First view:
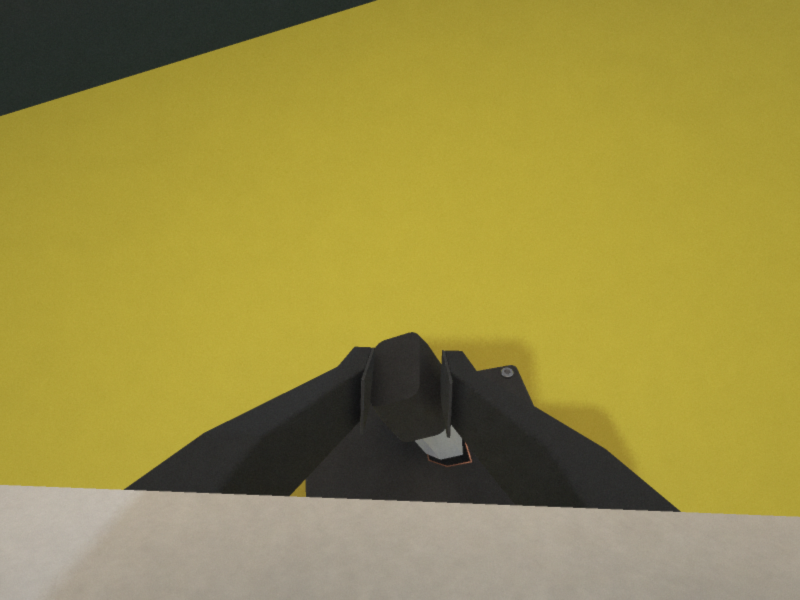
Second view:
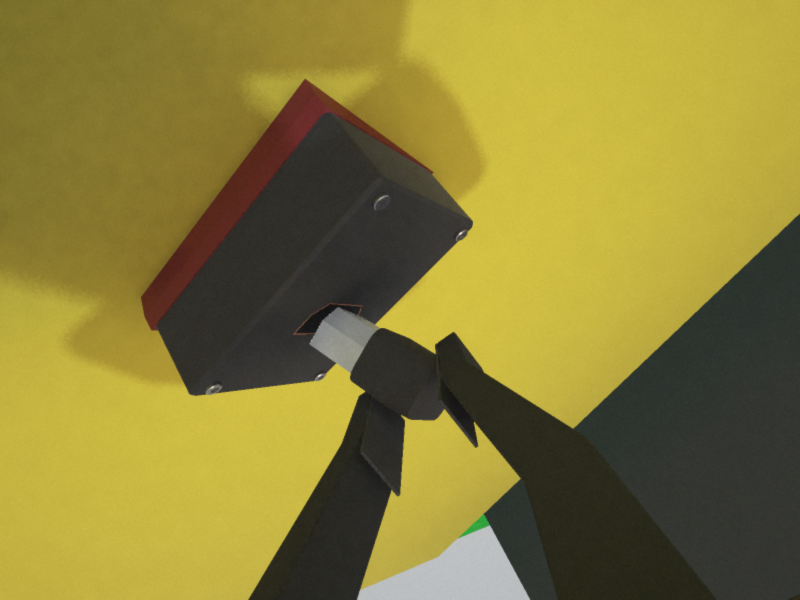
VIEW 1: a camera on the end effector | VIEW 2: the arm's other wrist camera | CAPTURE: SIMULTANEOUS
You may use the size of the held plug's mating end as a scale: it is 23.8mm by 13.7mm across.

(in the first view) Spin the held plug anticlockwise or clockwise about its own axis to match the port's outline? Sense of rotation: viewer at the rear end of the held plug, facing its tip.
Anticlockwise
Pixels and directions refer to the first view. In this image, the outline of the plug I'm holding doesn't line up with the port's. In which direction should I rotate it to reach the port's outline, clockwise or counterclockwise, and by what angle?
Counterclockwise, 11°.
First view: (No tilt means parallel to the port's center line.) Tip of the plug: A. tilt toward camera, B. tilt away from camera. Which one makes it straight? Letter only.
A
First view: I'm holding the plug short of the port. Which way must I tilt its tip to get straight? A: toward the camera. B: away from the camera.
A
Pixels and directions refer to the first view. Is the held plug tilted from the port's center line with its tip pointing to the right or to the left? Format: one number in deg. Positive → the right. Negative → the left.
22
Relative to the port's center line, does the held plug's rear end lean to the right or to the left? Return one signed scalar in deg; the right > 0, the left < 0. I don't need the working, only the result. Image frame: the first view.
-22
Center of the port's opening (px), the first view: x=443, y=436
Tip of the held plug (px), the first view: x=443, y=428
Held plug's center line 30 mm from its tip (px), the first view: x=407, y=383
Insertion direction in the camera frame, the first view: [0.06, 0.76, 0.64]
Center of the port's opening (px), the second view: x=332, y=319
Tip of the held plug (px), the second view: x=340, y=330
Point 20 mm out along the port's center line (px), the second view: x=365, y=368
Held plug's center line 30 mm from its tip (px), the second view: x=412, y=378
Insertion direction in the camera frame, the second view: [-0.56, -0.74, 0.37]
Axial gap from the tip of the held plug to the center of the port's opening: 4.7 mm
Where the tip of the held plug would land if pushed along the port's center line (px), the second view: x=332, y=319
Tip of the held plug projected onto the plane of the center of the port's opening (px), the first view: x=443, y=436
